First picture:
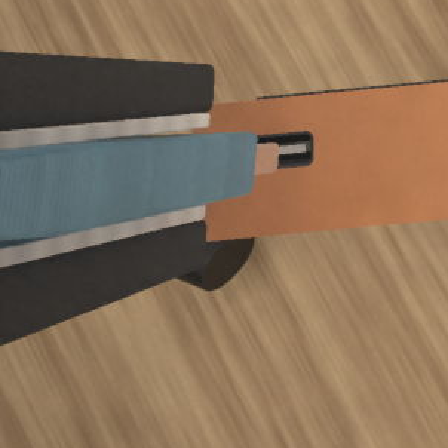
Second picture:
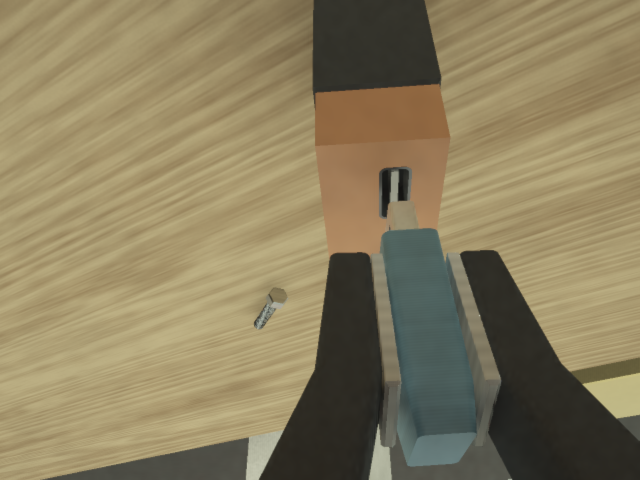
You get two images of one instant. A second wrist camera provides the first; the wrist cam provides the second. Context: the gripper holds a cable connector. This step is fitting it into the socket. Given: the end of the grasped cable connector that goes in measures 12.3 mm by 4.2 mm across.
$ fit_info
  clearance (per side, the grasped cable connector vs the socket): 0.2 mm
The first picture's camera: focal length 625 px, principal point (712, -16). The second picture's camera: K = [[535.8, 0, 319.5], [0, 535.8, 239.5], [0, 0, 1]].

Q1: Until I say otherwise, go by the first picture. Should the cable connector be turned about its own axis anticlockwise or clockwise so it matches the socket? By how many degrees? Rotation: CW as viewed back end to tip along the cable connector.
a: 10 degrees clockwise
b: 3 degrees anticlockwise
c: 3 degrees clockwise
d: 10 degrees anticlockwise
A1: b
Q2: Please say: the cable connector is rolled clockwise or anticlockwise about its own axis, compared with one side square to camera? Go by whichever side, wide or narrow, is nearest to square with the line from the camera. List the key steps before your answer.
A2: Across its tip, its midline runs from (237, 173) to (240, 144)
Square to the camera, that would run from (239, 172) to (239, 144)
So it's rolled about 6° clockwise
Final answer: Clockwise
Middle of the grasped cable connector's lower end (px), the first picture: (239, 158)
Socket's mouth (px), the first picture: (271, 151)
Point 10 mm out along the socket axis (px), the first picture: (221, 162)
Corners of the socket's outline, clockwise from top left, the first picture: (232, 140), (310, 133), (311, 162), (232, 170)
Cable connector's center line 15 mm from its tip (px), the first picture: (147, 171)
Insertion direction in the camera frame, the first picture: [0.02, 0.11, 0.99]
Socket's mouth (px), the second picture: (394, 194)
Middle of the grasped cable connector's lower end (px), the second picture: (397, 223)
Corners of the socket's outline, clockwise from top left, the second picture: (382, 170), (409, 168), (406, 216), (381, 217)
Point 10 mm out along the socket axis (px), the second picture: (399, 239)
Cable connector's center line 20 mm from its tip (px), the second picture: (417, 329)
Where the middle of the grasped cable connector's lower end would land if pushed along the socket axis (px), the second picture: (394, 194)
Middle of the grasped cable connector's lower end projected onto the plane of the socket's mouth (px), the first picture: (271, 151)
